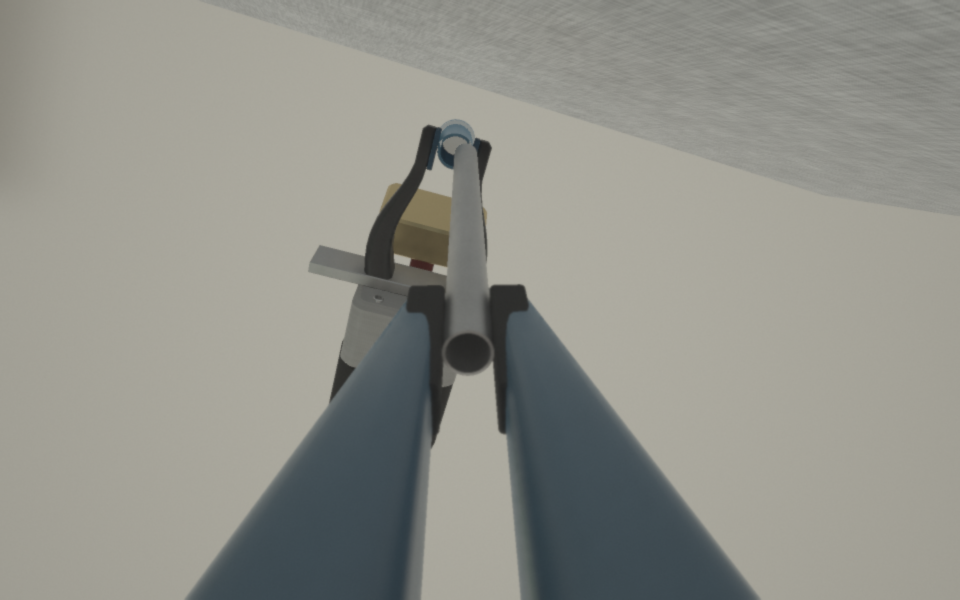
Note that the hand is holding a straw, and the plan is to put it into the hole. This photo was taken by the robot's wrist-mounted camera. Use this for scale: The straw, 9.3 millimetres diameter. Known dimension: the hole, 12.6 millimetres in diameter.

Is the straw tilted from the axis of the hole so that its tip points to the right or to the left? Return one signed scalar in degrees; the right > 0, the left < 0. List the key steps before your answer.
Tip at (465, 154)
50 mm back along its center line: (466, 185)
If it were straight, that would be at (466, 179)
The difference has a component of 0.4 px to the left
At about 2.93 px/mm, that's 0.4 / 2.93 = 0.1 mm
Its tail end leans asin(0.1 / 50) = 0° that way
Answer: 0
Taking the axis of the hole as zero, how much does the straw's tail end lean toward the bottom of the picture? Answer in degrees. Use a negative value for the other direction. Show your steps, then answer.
Tip at (465, 154)
50 mm back along its center line: (466, 185)
If it were straight, that would be at (466, 179)
The difference has a component of 5.9 px toward the bottom of the picture
At about 2.91 px/mm, that's 5.9 / 2.91 = 2.0 mm
Its tail end leans asin(2.0 / 50) = 2° that way, so its tip points toward the top of the picture
Answer: 2
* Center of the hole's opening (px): (455, 151)
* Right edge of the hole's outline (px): (470, 151)
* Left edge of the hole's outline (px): (440, 151)
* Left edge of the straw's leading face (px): (454, 154)
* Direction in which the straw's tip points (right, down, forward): [-0.03, -0.40, 0.91]
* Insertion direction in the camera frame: [-0.03, -0.37, 0.93]
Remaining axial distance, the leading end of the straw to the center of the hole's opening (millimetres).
Unclear from nearly end-on: probably 0 to 28 mm. A look from the side would settle it.
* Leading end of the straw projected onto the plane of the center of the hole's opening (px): (465, 151)
